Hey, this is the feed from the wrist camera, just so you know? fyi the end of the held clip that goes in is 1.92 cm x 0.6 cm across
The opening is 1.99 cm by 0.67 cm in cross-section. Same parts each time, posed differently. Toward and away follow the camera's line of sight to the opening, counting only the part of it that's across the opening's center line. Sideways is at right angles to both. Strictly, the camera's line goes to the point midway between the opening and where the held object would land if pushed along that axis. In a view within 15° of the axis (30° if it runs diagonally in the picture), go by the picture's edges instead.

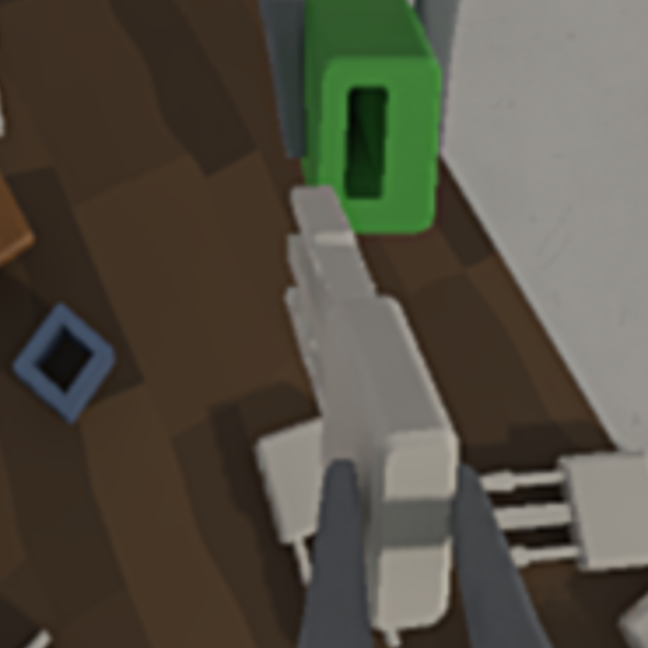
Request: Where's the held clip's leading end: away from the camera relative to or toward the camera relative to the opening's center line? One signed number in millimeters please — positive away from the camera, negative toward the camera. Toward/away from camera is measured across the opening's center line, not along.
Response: -3
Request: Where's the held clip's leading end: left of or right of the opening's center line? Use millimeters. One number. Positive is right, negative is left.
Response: -12
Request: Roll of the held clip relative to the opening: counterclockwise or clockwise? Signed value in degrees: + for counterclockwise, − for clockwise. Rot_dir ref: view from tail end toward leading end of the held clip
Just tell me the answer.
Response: 0
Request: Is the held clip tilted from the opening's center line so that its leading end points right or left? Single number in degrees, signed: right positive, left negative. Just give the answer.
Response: -6
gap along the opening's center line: 26 mm

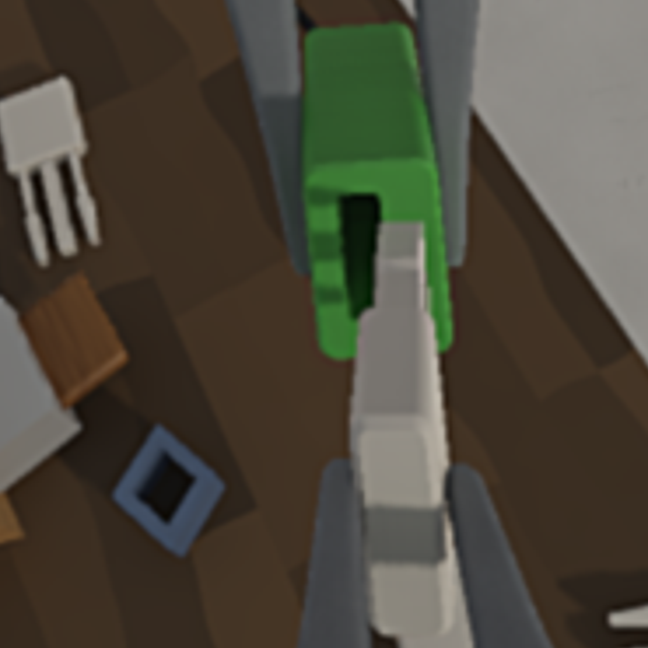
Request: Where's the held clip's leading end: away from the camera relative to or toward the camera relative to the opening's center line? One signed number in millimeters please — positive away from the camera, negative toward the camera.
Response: -1
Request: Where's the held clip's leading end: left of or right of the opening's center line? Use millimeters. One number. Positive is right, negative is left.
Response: 6
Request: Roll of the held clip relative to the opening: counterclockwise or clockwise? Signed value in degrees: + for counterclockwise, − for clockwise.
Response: 0
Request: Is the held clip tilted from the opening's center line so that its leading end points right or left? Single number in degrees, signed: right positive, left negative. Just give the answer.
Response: 4
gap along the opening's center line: 8 mm

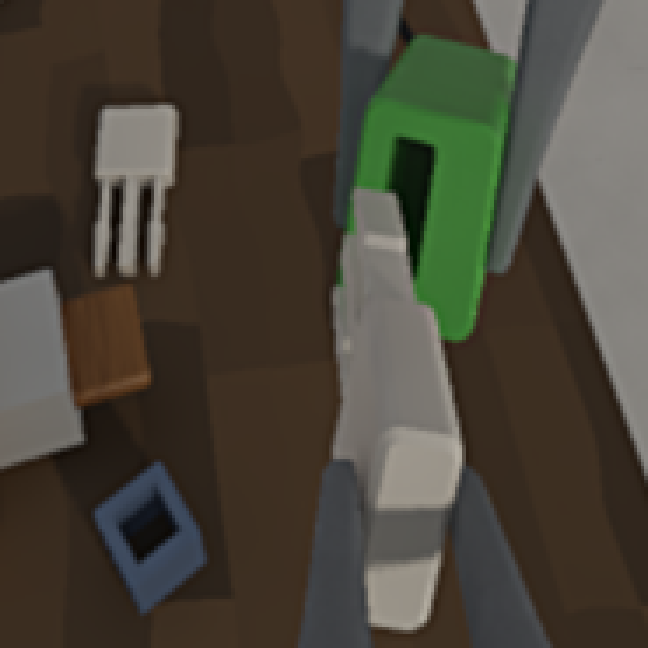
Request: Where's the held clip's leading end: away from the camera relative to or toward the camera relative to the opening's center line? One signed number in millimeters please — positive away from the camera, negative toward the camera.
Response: 5
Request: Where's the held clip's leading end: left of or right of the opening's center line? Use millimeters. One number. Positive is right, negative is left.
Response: -3
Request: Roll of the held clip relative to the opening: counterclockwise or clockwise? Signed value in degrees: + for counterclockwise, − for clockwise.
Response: -2
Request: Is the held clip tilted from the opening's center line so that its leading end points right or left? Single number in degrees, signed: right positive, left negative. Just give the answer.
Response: -19
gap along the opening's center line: 6 mm
